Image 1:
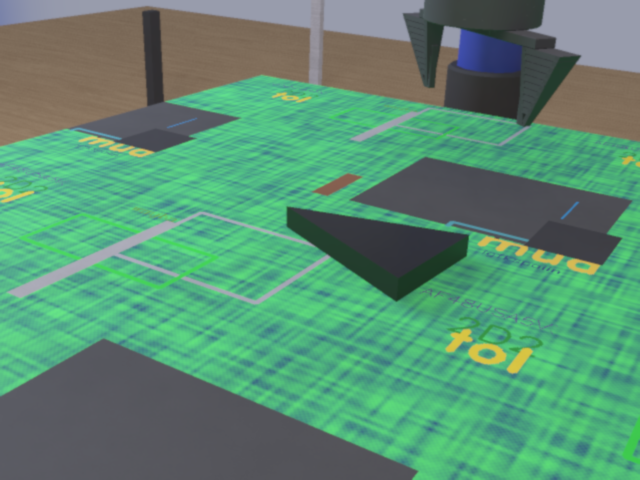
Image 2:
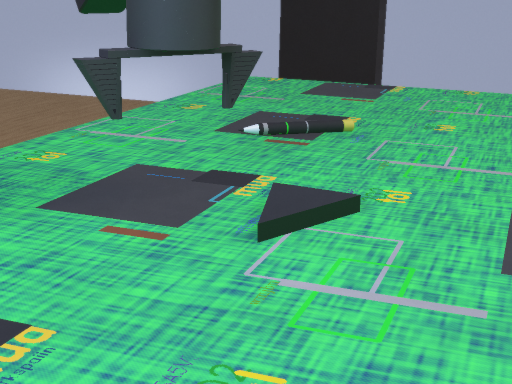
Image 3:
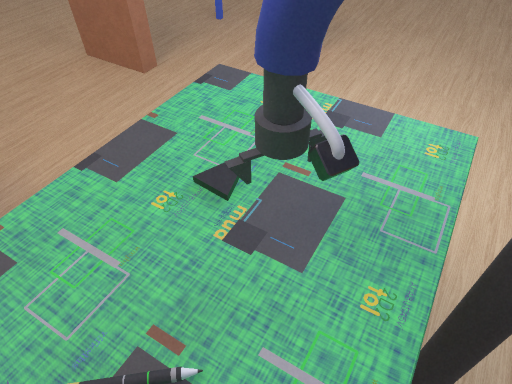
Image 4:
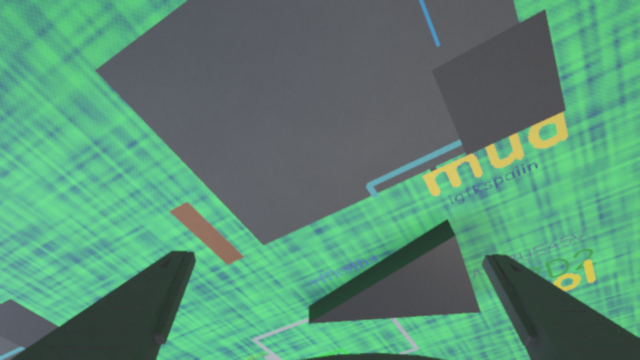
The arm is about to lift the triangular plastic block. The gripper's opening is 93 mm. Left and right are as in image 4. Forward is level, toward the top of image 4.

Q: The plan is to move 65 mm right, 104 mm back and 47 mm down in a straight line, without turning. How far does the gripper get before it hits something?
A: All the way
